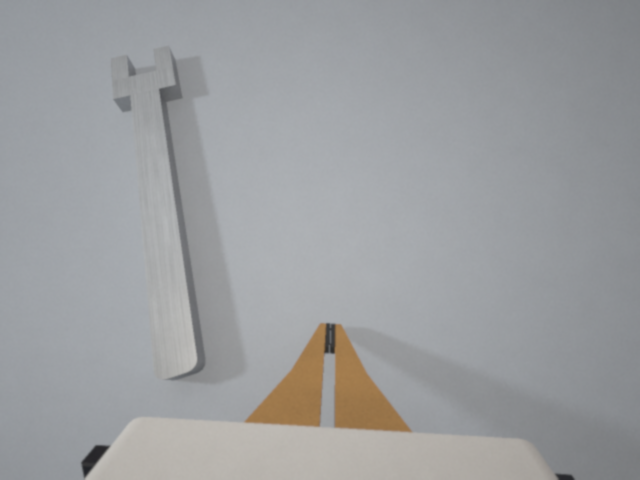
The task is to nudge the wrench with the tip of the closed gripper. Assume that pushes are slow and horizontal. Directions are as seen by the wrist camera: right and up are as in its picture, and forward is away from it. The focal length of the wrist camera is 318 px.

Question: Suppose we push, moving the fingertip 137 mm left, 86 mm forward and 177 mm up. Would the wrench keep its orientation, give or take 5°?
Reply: No

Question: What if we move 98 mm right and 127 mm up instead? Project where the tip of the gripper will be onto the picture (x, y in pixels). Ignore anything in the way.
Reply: (529, 68)

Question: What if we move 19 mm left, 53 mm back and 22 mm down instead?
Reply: (278, 439)

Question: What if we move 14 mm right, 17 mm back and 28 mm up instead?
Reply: (363, 272)

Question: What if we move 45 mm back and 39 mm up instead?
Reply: (334, 249)
